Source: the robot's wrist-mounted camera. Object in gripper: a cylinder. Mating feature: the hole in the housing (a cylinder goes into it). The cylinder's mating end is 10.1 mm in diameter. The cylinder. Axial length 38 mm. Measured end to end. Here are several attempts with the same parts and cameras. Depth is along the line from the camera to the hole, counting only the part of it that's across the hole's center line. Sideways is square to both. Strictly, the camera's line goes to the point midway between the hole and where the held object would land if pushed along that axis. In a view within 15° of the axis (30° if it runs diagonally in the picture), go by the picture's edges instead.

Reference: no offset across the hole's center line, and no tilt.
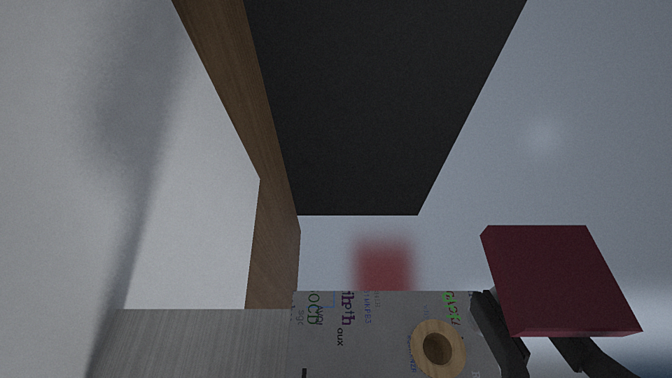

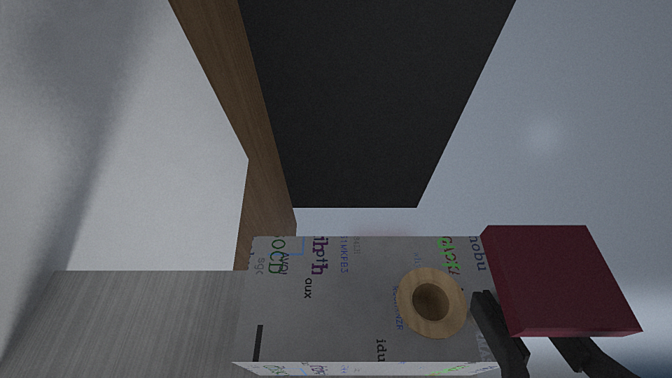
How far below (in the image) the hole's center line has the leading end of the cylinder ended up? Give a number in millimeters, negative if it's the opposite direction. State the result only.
8.3
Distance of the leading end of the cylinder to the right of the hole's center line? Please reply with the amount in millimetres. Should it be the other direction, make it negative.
11.5
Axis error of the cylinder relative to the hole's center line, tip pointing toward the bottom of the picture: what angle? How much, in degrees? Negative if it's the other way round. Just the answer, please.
0
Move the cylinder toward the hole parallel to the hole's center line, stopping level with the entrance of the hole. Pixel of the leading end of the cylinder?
[471, 326]

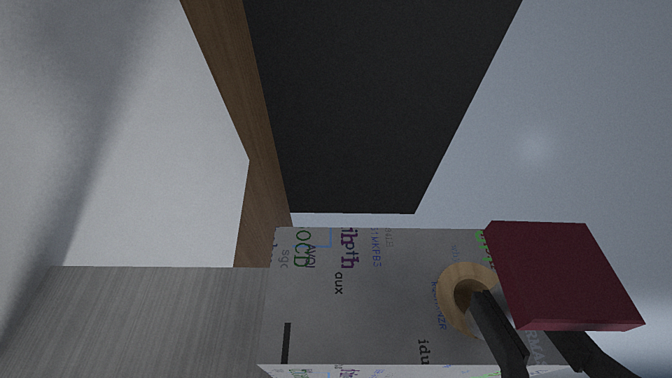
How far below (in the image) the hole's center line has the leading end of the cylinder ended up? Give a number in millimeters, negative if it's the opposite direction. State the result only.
7.2
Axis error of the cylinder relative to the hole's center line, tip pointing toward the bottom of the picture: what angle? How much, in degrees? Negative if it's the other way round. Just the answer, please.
2
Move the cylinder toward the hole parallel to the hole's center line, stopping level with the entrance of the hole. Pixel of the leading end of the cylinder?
[481, 322]

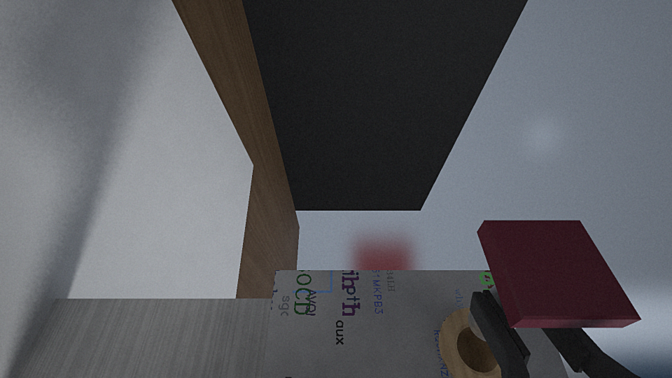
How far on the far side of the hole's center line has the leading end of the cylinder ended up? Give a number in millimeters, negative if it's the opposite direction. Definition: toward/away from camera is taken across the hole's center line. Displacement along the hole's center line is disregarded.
2.5
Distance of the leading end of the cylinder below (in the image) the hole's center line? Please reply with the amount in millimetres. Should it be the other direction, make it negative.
-4.7
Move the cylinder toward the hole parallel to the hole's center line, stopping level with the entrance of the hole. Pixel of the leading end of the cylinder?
[476, 329]

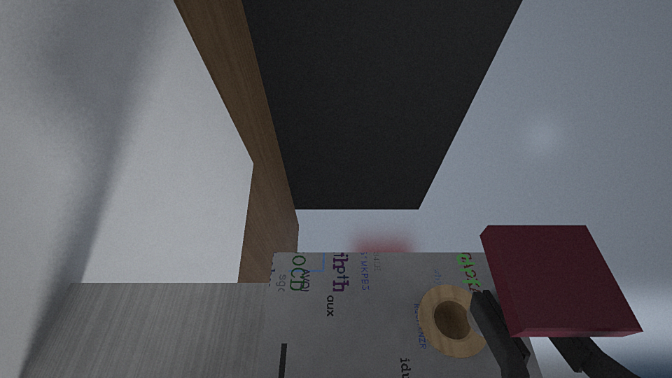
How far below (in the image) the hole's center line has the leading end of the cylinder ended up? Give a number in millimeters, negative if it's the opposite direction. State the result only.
3.5
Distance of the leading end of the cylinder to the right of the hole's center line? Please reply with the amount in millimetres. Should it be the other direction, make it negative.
3.7
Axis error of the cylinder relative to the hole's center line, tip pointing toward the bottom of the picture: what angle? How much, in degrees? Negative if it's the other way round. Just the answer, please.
0
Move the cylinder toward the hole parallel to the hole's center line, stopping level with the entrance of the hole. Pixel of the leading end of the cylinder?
[467, 329]

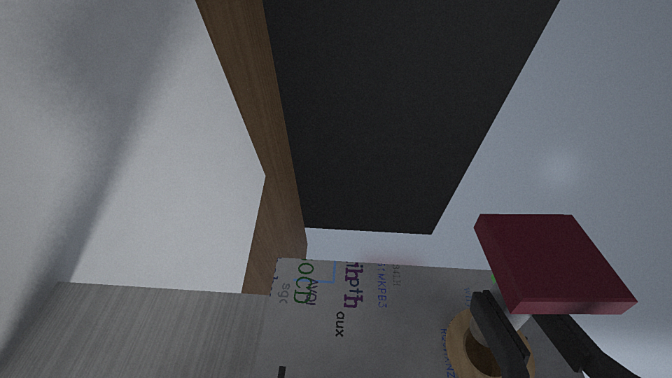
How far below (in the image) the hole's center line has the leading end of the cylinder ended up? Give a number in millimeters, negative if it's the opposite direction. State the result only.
-5.1
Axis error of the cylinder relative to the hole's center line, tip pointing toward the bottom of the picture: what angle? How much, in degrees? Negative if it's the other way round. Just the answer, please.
7
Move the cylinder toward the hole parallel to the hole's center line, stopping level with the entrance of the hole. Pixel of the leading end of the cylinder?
[486, 330]

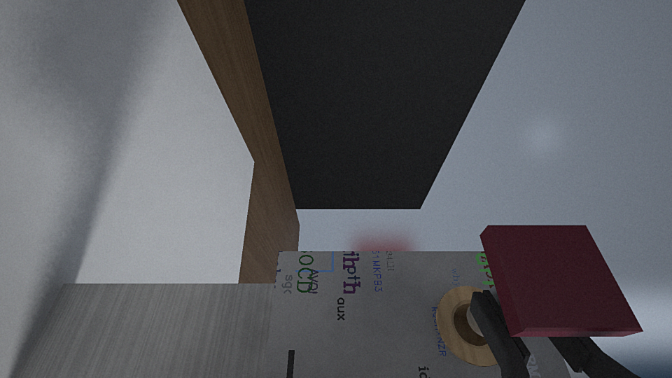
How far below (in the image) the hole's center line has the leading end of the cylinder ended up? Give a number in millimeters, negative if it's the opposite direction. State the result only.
0.4
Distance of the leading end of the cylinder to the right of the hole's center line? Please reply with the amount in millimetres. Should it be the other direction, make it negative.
0.1
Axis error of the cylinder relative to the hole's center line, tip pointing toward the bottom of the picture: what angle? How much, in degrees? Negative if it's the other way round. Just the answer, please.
0
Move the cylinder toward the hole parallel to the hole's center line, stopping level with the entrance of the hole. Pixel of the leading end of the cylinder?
[475, 324]

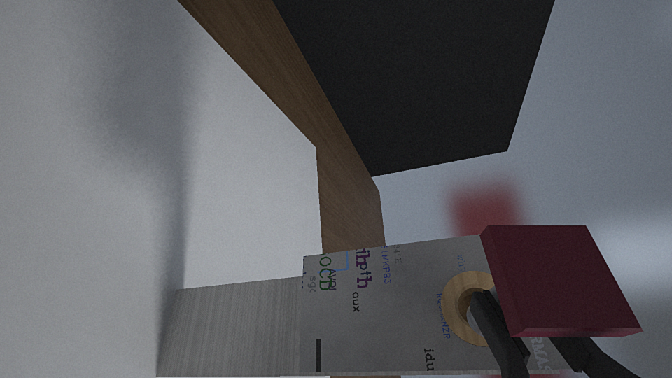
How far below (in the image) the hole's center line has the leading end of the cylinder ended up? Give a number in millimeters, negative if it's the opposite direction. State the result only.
4.7
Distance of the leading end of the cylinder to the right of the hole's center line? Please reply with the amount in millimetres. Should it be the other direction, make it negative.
0.2
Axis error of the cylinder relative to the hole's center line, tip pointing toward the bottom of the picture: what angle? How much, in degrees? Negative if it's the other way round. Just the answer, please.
7
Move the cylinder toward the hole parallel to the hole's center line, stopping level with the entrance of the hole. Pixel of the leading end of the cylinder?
[482, 322]
